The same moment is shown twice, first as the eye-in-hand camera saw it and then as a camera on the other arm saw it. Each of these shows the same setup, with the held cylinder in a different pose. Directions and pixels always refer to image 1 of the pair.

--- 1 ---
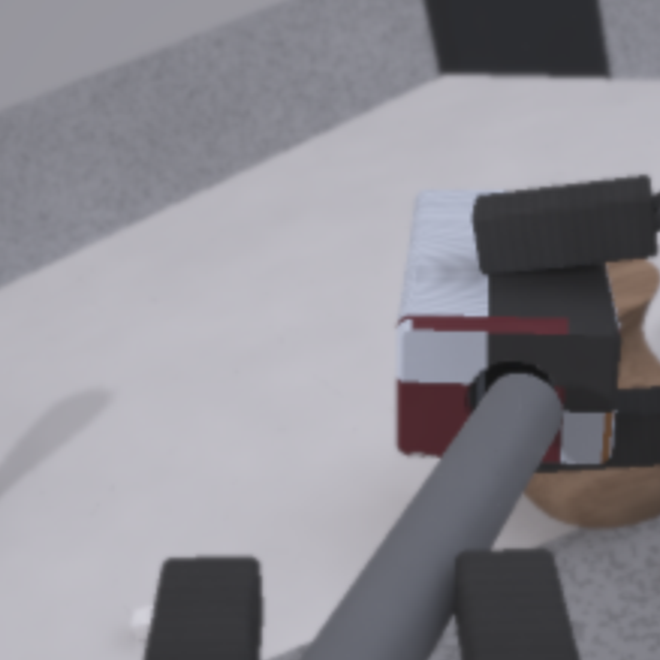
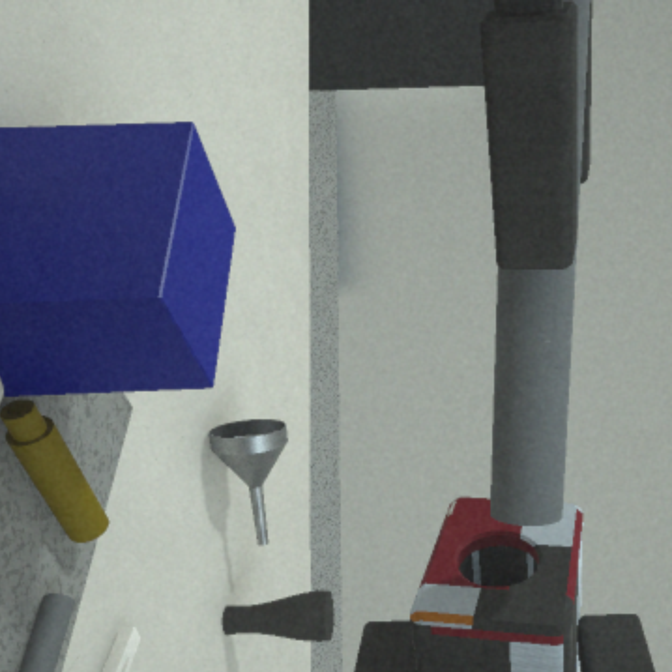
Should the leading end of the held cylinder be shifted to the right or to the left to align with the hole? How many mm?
Left, 2 mm
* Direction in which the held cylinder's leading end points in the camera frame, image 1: [0.43, -0.38, 0.82]

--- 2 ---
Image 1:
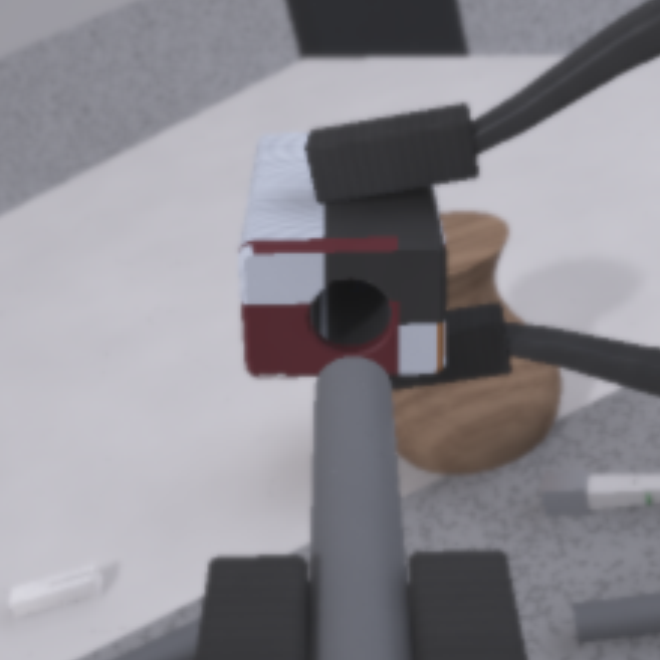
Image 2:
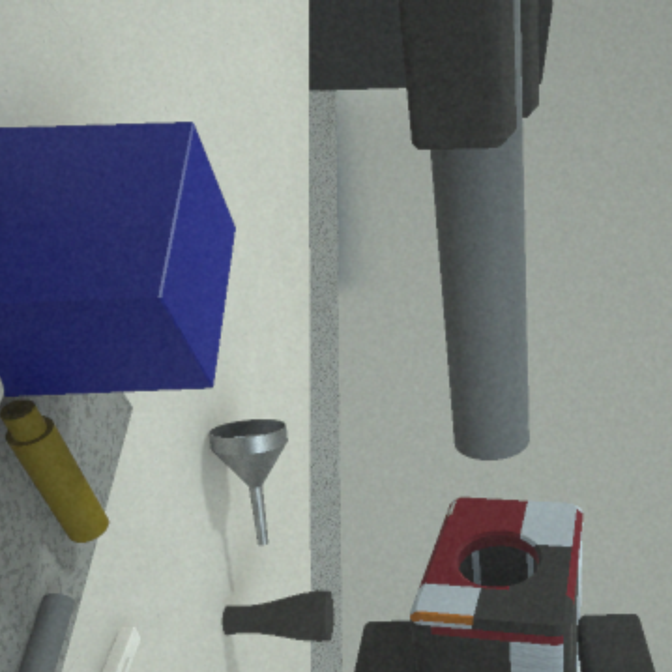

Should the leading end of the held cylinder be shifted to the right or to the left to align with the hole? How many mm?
0 mm
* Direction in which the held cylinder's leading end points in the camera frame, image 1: [-0.01, -0.44, 0.90]
